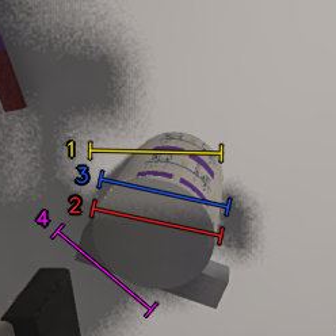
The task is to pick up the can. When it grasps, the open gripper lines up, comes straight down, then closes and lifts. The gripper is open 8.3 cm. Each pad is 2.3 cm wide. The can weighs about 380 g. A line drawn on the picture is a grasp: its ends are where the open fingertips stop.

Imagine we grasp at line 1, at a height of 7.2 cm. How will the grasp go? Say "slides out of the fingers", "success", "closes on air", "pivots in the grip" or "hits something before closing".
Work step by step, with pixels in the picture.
Open fingertips: (90, 150) and (221, 153)
Way in: clear.
The fingers overlap it by 3.8 cm from their tips.
They meet a corner or a slope.
That's too steep for friction to hold.
Answer: slides out of the fingers
